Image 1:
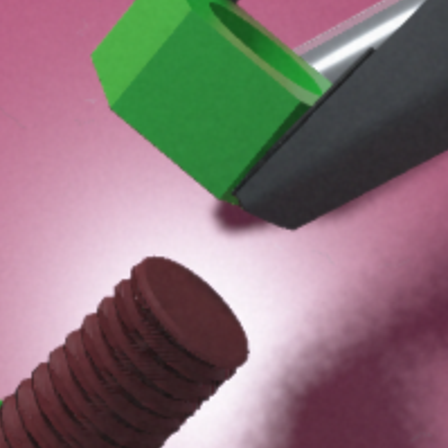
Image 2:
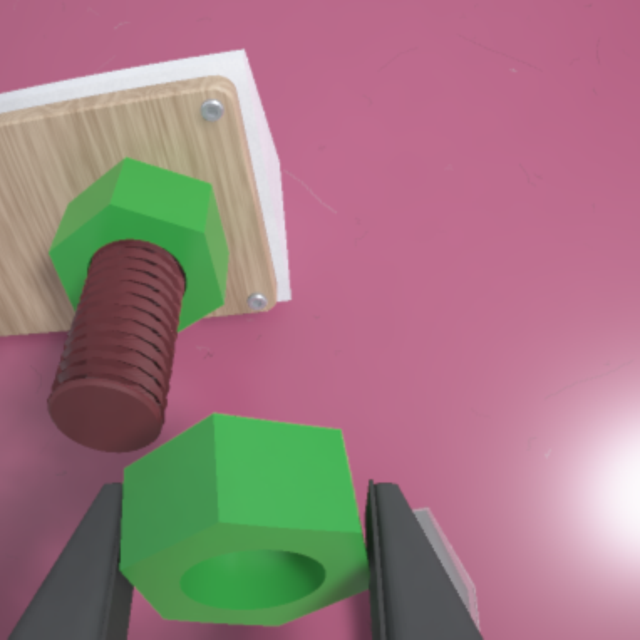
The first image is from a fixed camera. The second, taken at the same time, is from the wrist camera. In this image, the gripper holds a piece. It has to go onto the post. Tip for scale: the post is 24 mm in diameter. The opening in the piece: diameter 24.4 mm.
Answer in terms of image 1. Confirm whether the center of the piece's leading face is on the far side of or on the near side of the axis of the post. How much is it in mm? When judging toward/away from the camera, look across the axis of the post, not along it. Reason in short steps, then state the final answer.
Image 1: leading end at (189, 140), post at (197, 307)
Image 2: leading end at (244, 482), post at (104, 421)
Let g be the gap along the axis, d the offset away from image 1's camera, and s the offset to the right in image 1
s ≈ -19.9 mm
In image 1 it looks 18.5 mm out along the axis: 0.93 g + 0.36 d + 0.02 s = 18.5
In image 2 it looks 27.2 mm across the axis (right is positive): 0.87 d - 0.49 s = 27.2
Solving: g = 12.6 mm, d = 20.1 mm
Answer: Far side, 20.1 mm

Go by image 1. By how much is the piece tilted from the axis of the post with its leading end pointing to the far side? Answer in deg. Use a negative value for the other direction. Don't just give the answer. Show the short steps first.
If it were straight, the piece would be seen about 73° from end-on
It's seen about 77° from end-on
Its rear end leans 77 - 73 = 4° to the far side, so its leading end points to the near side
Answer: -4

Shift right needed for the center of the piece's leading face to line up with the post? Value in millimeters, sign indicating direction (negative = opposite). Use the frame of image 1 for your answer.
19.9
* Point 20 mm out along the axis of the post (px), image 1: (284, 219)
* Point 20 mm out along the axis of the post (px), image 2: (85, 507)
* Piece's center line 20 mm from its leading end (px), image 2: (253, 580)
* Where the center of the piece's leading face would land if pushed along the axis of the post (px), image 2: (247, 429)
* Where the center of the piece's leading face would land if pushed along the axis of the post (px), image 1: (140, 191)
